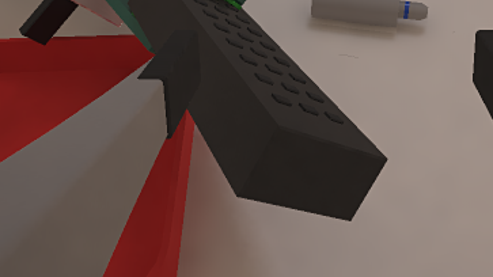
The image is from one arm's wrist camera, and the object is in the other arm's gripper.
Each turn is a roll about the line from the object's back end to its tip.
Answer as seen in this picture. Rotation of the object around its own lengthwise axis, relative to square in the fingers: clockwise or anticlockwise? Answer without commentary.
Anticlockwise
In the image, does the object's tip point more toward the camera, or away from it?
Toward
